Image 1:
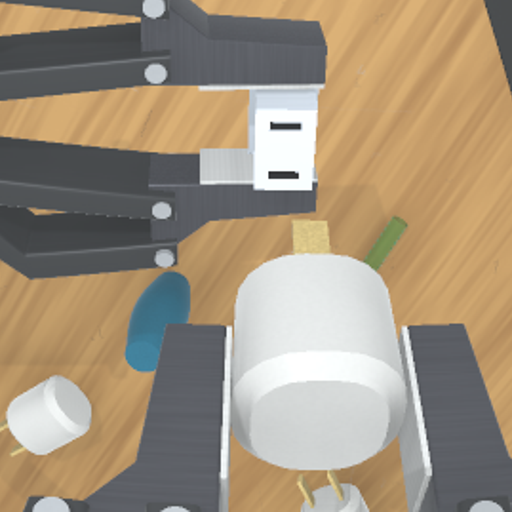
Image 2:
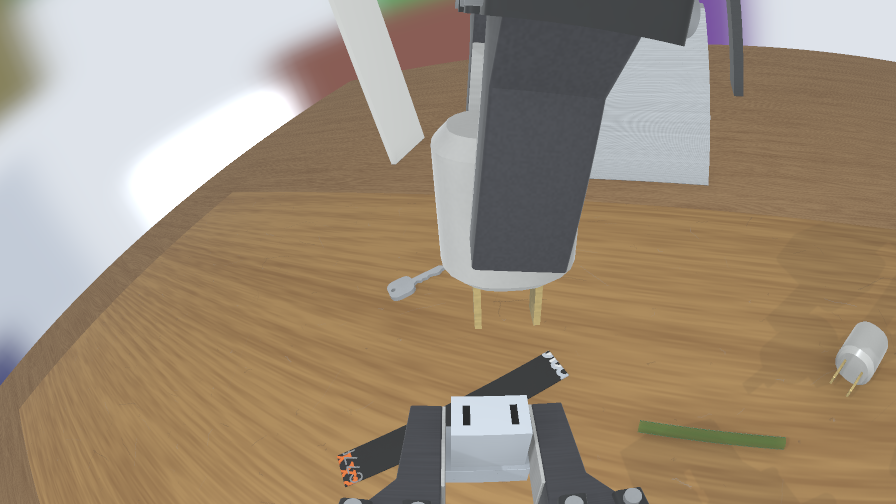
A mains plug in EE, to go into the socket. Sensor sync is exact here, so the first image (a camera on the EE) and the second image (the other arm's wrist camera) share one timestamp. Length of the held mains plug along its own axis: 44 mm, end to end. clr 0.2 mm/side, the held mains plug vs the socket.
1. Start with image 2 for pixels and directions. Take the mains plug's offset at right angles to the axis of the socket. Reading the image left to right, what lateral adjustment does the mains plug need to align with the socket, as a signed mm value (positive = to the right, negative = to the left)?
-1.2 mm
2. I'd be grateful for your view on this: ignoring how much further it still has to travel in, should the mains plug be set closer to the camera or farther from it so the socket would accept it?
closer
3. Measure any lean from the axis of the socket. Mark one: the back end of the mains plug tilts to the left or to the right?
left
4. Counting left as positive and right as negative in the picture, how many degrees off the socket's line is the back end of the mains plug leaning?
3.7°
